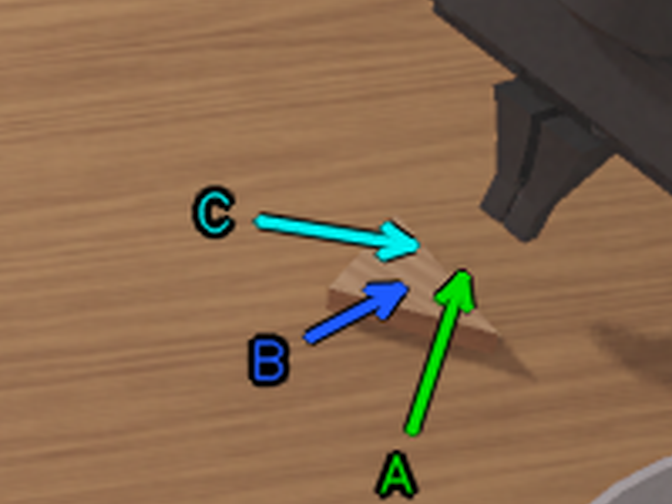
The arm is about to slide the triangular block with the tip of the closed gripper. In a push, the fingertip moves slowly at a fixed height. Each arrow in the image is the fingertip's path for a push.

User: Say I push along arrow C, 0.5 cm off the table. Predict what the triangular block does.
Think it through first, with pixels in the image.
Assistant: The push goes from [260, 221] to [411, 245].
In the image, it goes mostly right.
The center of mass is at [405, 288].
The push's line passes above the center of mass.
Pushing right, above the center of mass, turns it clockwise.
Answer: It slides, and turns clockwise by about 40° (seen from above).
